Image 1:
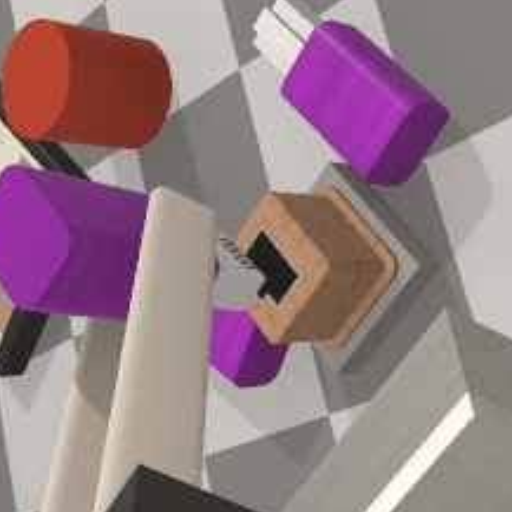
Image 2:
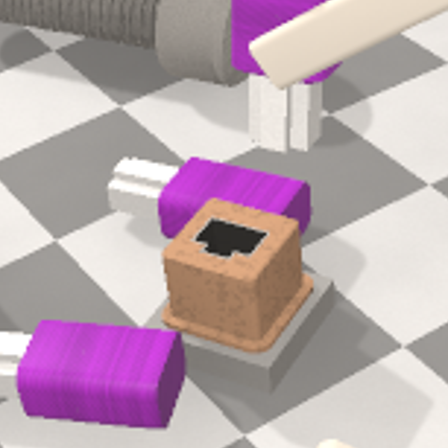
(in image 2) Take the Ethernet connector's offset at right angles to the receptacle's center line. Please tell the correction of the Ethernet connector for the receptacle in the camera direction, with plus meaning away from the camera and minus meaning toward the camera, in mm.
-2 mm
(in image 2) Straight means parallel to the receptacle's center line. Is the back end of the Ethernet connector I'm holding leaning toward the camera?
No.
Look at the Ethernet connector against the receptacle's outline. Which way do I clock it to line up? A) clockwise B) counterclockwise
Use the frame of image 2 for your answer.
A
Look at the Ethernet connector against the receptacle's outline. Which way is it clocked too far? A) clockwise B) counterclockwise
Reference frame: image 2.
B
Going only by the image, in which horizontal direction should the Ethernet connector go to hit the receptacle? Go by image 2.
Leftward
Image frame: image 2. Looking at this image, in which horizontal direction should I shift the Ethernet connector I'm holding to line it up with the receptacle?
To the left.
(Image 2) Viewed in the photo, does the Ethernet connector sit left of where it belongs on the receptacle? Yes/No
No
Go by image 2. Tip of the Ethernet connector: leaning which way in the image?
Left
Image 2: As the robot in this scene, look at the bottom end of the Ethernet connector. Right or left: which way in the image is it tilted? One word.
left
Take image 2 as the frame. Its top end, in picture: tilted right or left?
right
